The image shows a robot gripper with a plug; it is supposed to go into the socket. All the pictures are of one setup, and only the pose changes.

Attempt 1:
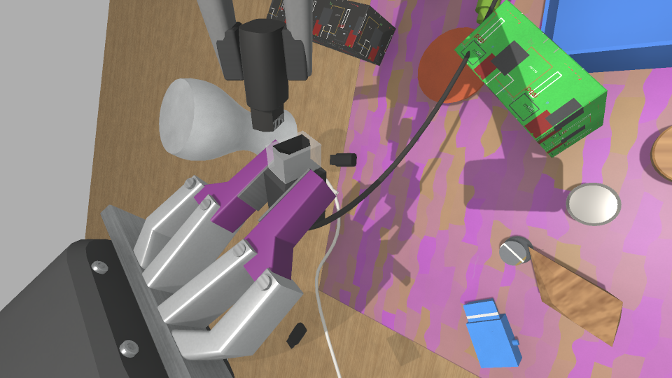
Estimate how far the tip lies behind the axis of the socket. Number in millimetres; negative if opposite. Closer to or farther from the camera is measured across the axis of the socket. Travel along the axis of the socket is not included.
14
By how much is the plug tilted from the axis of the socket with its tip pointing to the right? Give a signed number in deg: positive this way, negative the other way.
-2
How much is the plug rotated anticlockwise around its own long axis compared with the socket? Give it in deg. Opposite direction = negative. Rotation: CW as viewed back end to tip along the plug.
30
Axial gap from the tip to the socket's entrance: 0 mm

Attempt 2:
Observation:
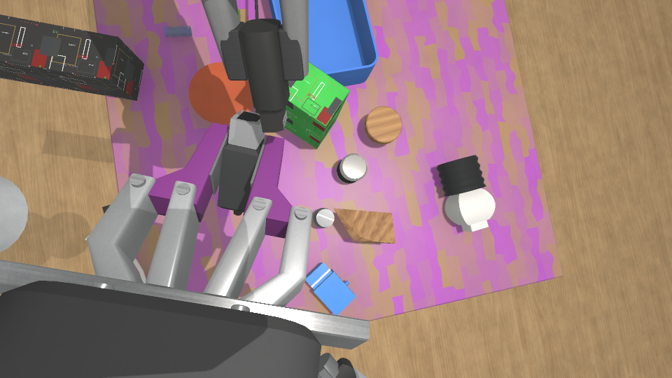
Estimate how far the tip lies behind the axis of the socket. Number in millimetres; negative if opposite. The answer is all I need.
-12
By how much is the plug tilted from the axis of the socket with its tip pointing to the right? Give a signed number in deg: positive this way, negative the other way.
16
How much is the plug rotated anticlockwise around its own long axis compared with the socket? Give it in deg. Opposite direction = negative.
-1
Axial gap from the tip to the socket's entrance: 3 mm

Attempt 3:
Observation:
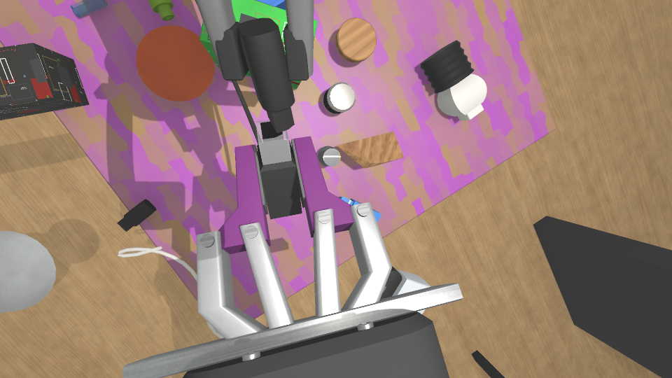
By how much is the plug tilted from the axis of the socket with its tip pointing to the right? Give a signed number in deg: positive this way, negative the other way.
5
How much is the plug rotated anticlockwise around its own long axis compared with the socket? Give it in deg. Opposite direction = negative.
9
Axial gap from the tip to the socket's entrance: 3 mm

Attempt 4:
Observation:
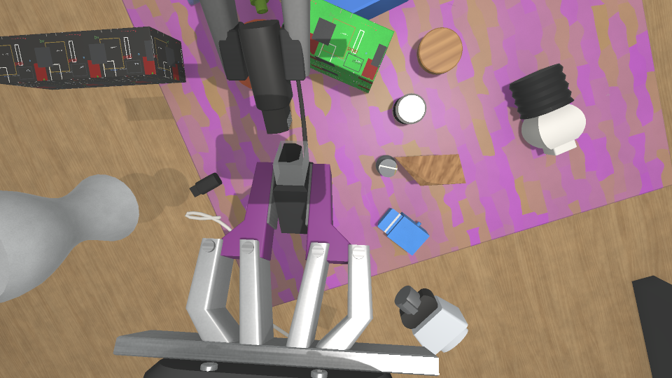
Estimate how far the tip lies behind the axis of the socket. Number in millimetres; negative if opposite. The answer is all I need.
1
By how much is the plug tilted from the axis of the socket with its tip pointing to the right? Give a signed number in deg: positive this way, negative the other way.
3
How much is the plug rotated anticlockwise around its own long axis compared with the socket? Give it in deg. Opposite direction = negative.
2
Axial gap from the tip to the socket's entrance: 11 mm

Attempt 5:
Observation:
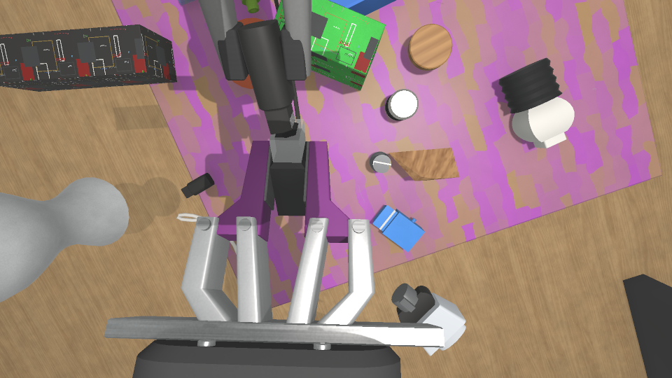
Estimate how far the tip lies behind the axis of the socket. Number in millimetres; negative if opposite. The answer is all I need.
-4
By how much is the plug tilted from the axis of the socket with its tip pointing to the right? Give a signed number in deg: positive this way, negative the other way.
6
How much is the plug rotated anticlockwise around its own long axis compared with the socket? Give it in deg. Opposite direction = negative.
0
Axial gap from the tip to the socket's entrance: 4 mm

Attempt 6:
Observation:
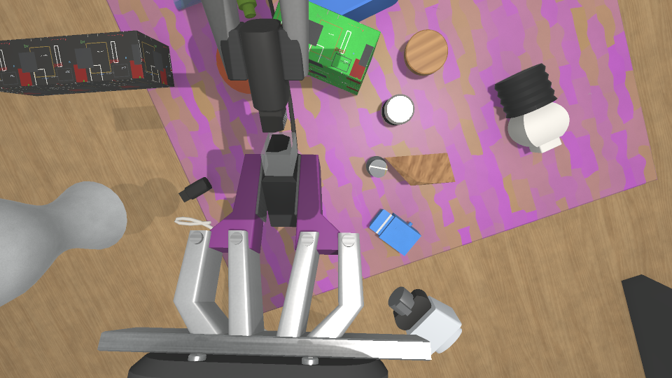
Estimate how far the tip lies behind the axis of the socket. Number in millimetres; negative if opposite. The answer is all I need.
0
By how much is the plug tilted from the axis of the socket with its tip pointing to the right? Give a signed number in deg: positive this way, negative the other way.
0
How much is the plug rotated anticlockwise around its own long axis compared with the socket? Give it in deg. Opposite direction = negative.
0
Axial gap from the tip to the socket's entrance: 8 mm

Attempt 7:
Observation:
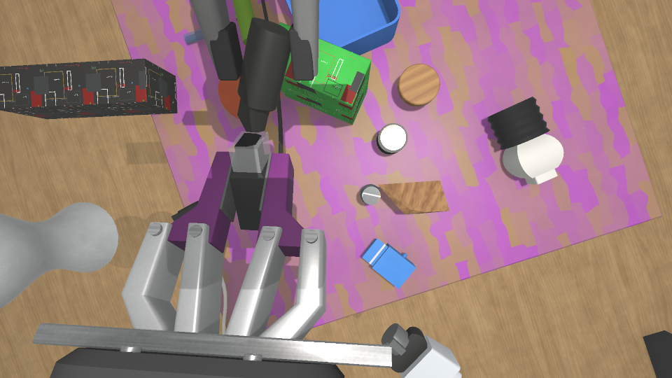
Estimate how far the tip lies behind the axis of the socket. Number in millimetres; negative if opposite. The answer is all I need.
-5
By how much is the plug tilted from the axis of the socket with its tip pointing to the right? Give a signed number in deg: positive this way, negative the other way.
-19
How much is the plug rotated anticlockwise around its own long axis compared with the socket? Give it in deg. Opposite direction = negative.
32
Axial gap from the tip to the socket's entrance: 8 mm

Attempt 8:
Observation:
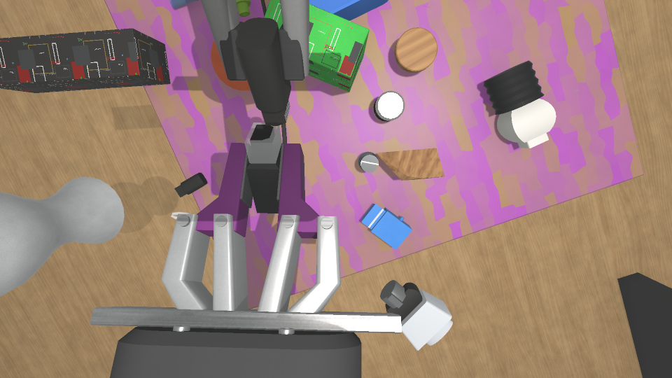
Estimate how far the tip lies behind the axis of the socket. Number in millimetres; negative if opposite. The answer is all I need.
-5
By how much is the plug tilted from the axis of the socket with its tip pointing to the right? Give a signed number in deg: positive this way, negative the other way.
6
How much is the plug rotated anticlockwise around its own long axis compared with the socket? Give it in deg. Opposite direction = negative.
-5
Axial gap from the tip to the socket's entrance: 10 mm
